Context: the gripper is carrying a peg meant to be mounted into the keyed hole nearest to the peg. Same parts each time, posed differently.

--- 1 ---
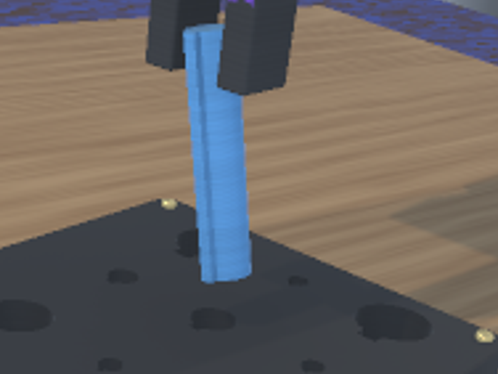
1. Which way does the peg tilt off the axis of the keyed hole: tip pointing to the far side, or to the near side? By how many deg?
5° to the near side
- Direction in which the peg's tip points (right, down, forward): [0.06, 0.90, 0.44]

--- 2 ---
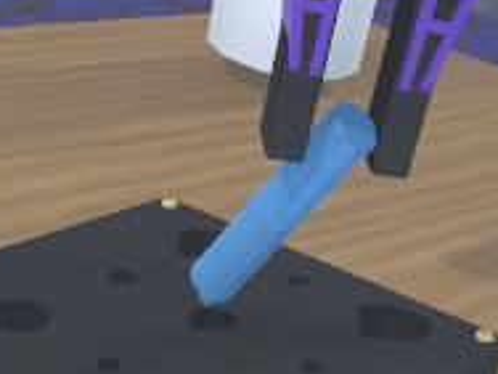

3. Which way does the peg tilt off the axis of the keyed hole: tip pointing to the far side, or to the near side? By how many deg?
20° to the far side
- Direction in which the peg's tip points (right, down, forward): [-0.54, 0.50, 0.68]

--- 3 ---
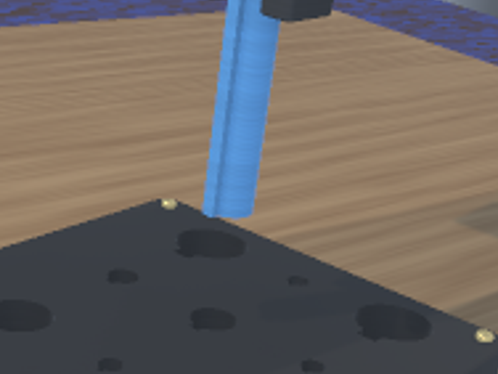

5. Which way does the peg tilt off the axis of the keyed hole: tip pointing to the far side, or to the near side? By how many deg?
0°
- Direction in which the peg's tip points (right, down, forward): [-0.12, 0.85, 0.52]
